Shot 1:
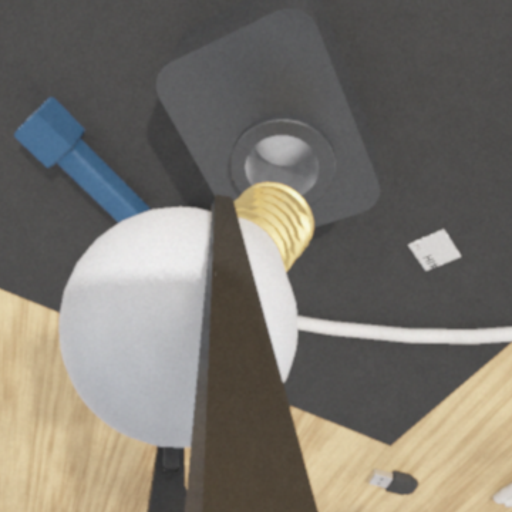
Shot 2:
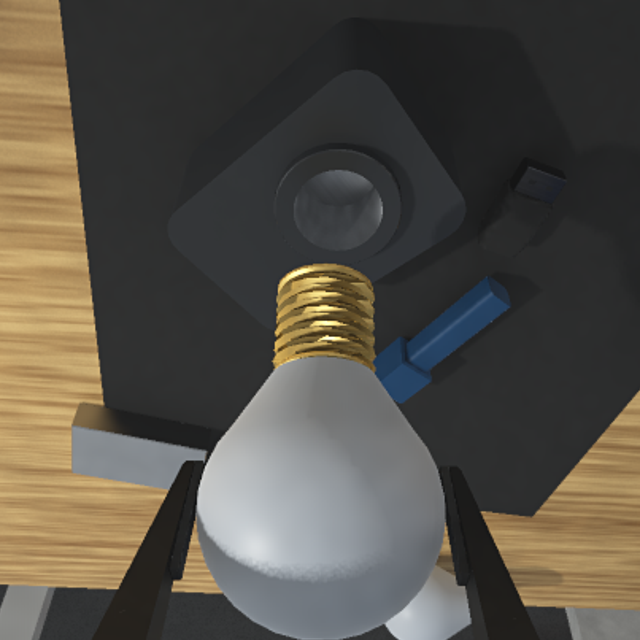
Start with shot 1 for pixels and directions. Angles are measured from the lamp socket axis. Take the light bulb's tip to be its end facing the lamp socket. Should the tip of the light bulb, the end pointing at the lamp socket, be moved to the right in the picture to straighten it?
No
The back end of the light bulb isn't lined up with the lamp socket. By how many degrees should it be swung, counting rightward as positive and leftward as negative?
+20°
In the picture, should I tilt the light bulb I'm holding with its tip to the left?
Yes
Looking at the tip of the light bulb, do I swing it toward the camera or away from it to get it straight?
Toward
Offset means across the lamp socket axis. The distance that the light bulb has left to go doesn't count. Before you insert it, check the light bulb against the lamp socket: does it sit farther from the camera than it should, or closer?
Closer
